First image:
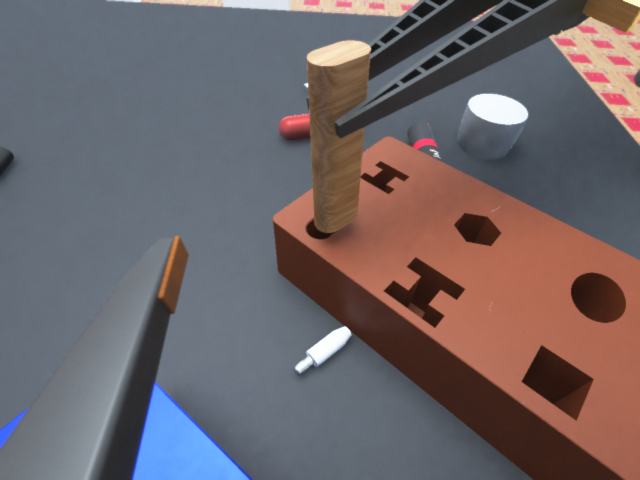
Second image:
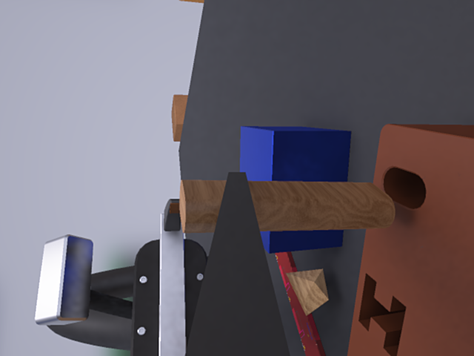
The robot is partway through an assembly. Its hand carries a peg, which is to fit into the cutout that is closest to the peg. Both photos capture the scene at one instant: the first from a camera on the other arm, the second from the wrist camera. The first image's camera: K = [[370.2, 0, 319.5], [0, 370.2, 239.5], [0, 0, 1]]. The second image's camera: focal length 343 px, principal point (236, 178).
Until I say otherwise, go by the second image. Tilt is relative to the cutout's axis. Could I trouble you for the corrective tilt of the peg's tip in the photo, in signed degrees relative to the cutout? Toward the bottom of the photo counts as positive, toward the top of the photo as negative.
-3°
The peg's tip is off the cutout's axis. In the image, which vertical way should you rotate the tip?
Up
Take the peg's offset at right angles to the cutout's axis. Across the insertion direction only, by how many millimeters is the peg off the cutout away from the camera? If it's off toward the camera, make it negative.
+4 mm
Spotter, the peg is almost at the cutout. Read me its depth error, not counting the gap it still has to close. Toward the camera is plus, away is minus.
-4 mm
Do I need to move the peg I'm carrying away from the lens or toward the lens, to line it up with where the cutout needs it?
I need to move it toward the lens.
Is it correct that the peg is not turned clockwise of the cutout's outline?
No
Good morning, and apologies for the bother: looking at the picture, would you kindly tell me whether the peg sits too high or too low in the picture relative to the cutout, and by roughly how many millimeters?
Too low, by 7 mm
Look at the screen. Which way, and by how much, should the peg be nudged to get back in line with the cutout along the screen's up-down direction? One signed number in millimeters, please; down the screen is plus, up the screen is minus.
-7 mm
